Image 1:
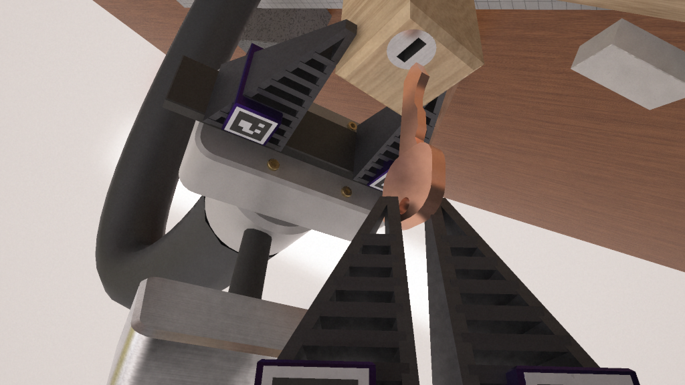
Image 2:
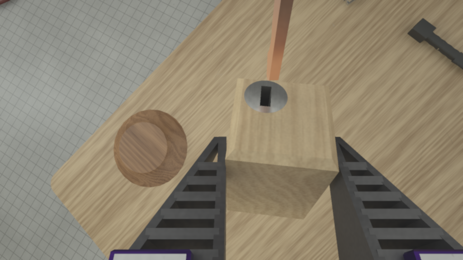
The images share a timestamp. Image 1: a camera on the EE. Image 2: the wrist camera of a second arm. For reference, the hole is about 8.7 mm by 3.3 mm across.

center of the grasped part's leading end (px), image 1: [417, 67]
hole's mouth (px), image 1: [411, 50]
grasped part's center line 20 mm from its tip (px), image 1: [414, 124]
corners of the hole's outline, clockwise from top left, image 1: [396, 56], [418, 37], [426, 44], [404, 62]
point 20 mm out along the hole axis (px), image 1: [412, 102]
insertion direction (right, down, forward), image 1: [0.07, -0.86, 0.51]
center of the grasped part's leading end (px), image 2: [271, 76]
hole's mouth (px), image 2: [265, 96]
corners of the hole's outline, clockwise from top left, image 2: [261, 85], [271, 86], [270, 106], [259, 105]
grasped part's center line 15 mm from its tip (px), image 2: [277, 36]
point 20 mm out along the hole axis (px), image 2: [273, 44]
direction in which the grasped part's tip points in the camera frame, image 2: [0.02, 0.51, 0.86]
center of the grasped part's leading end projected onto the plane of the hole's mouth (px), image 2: [268, 93]
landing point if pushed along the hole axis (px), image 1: [416, 49]
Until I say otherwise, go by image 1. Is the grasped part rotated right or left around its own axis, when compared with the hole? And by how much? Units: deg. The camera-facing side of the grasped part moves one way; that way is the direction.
8° left
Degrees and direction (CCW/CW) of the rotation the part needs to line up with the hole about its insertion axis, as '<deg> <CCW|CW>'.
8 CW
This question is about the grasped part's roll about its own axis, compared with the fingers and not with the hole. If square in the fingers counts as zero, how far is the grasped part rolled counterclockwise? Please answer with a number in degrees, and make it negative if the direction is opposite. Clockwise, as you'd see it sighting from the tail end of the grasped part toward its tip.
-29
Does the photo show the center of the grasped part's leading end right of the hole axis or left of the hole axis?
right
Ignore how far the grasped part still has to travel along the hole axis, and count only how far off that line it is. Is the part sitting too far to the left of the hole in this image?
No
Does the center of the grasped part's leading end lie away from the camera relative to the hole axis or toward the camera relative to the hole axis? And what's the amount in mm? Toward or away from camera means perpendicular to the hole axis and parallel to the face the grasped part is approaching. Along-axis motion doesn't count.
0.2 mm toward
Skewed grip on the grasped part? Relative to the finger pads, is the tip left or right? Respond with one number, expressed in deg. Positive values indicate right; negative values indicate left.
6
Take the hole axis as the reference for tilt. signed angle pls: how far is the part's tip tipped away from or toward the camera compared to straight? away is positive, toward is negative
-2°
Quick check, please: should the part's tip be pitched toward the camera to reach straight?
No
